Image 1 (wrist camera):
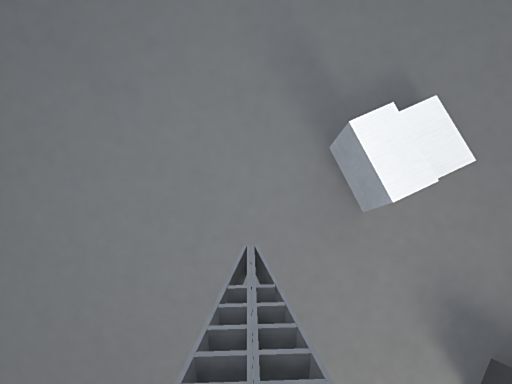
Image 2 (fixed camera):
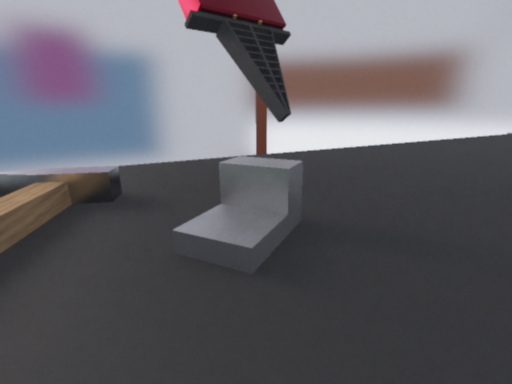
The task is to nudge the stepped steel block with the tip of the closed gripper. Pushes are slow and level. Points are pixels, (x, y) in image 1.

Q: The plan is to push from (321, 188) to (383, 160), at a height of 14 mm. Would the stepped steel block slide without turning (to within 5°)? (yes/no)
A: yes
